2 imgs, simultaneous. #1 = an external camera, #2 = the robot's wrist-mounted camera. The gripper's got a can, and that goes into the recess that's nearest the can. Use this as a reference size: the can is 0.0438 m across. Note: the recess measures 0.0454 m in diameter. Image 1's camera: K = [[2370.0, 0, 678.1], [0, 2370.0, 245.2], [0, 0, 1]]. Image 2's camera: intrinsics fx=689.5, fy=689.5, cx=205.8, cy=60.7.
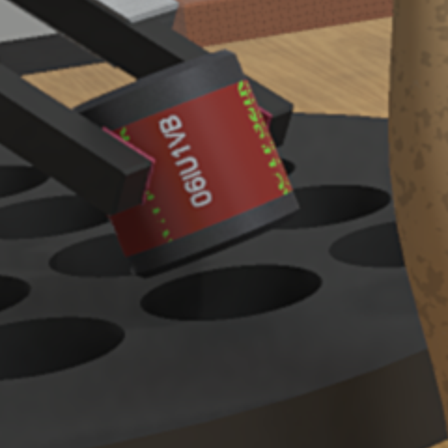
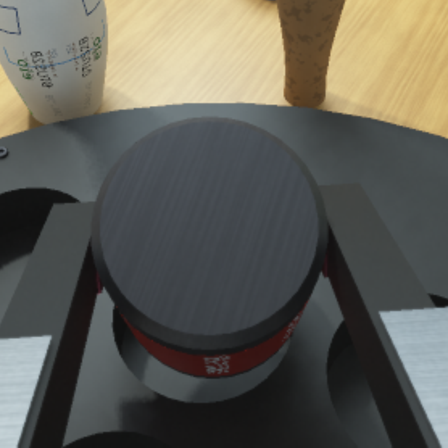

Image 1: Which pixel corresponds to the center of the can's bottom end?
(219,248)
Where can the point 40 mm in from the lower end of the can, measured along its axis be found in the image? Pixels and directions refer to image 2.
(209,228)
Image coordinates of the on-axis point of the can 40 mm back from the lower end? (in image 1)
(157,97)
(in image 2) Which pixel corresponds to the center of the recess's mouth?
(203,310)
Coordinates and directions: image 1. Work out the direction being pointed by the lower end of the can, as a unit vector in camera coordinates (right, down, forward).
[0.36, 0.92, 0.11]
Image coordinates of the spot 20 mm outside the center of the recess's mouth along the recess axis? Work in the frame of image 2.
(199,263)
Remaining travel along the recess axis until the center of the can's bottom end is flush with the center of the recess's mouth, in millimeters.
12.4 mm
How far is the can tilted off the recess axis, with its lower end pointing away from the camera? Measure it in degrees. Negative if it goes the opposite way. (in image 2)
20
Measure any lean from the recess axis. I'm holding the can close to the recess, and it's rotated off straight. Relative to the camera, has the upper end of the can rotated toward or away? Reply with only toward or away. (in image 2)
toward
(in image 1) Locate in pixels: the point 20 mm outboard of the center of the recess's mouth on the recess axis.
(221,215)
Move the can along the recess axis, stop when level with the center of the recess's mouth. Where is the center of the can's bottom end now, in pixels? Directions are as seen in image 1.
(226,295)
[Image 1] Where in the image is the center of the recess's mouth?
(231,291)
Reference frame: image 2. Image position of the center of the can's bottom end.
(212,279)
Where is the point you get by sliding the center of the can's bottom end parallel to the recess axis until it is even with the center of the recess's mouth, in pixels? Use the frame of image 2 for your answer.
(214,307)
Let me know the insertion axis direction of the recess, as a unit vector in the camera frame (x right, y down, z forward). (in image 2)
[0.04, 0.77, 0.63]
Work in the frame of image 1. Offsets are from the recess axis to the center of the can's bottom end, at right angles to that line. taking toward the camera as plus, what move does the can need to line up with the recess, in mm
-2.5 mm
